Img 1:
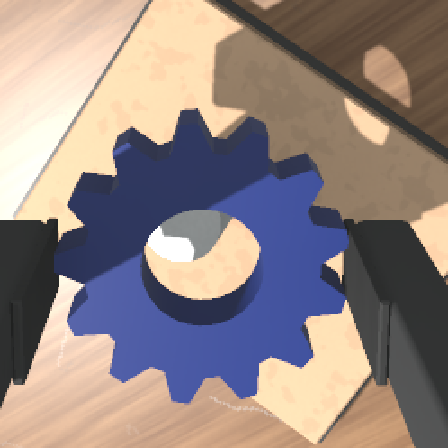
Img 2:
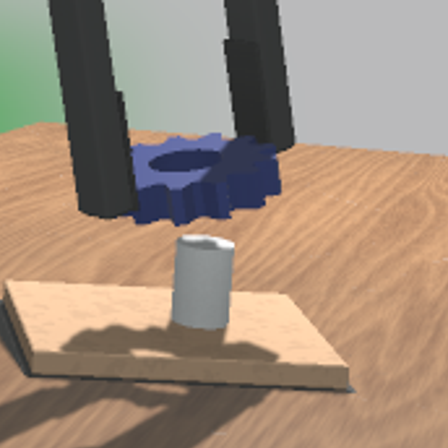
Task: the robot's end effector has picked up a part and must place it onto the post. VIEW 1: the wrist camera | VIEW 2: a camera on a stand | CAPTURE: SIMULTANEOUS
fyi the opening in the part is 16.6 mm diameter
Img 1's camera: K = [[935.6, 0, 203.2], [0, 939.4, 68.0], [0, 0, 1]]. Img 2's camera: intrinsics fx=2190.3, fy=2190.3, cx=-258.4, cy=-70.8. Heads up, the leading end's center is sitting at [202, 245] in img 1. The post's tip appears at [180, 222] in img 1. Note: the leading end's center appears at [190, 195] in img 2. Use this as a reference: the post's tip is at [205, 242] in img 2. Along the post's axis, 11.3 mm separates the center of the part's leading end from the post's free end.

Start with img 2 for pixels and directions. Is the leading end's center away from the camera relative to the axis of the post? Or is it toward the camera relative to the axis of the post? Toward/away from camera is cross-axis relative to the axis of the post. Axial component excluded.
toward

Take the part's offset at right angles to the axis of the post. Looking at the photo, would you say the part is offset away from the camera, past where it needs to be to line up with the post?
No

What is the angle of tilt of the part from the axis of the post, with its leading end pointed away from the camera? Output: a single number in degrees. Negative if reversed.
5

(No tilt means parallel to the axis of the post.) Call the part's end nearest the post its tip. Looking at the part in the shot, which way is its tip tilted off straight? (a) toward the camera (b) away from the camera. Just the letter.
b

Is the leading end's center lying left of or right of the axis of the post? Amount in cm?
left, 0.40 cm

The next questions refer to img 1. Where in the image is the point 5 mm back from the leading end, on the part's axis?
[202, 258]

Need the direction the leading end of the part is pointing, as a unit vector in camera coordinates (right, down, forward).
[0.00, -0.19, 0.98]

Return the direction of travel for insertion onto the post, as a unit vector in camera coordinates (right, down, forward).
[0.20, -0.11, 0.97]

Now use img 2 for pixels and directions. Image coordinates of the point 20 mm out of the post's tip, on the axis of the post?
[212, 155]

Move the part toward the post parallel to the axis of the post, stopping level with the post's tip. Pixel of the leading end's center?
[186, 245]

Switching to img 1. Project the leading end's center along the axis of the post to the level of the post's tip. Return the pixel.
[217, 223]
